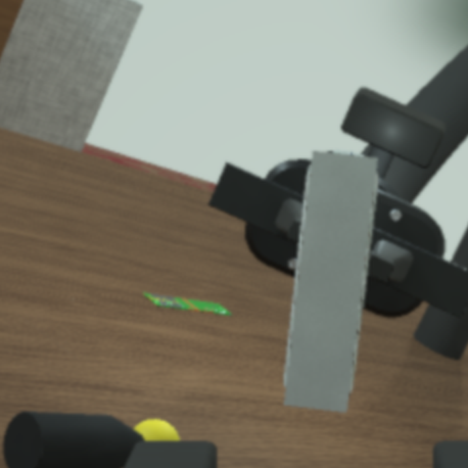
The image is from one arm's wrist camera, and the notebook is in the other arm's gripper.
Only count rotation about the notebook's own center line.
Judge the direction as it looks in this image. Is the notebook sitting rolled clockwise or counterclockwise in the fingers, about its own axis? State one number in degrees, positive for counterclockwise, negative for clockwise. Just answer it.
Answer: 17
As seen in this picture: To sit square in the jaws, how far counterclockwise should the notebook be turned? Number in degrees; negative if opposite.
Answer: -17
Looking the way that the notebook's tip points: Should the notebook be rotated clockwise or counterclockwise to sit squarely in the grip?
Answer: Counterclockwise
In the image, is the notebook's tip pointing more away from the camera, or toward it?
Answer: Toward
